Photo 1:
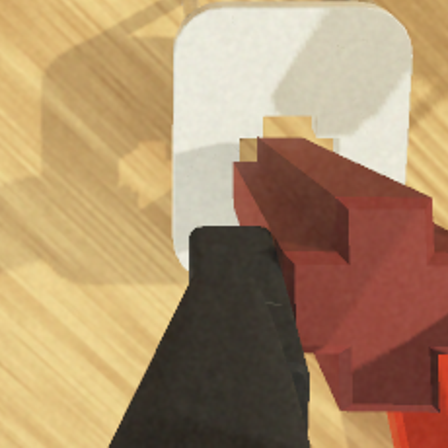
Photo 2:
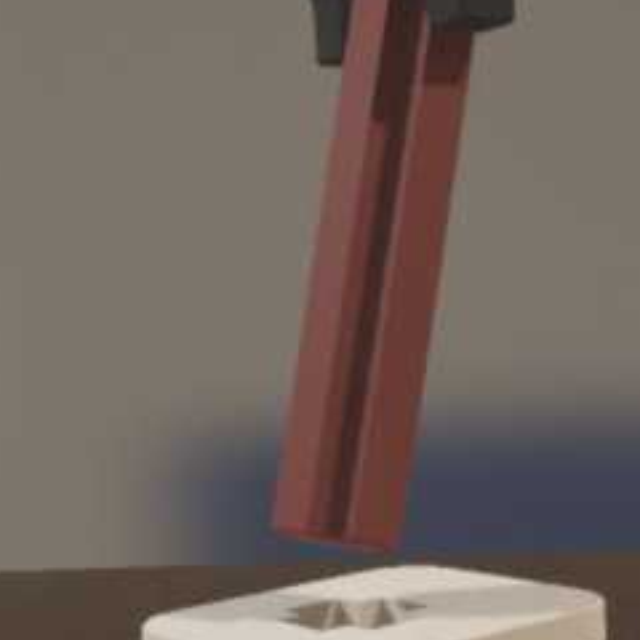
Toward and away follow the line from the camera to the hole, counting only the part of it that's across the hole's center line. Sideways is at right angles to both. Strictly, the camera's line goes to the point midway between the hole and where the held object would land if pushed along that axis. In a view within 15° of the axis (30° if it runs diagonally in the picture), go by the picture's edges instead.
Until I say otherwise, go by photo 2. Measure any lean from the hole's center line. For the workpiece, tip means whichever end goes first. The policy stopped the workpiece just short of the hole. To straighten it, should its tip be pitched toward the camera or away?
Its tip should be pitched away from the camera.

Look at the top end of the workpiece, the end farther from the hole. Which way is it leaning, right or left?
Right

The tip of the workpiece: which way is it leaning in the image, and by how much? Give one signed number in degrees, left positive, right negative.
12.1°

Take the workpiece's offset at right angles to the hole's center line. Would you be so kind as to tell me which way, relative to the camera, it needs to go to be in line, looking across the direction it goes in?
Toward the camera

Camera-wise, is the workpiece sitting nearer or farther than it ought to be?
farther

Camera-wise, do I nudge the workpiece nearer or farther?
nearer

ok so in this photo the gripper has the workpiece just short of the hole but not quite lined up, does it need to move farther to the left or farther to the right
farther to the right

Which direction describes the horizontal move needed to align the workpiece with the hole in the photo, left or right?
Right

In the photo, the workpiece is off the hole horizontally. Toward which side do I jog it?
The right side
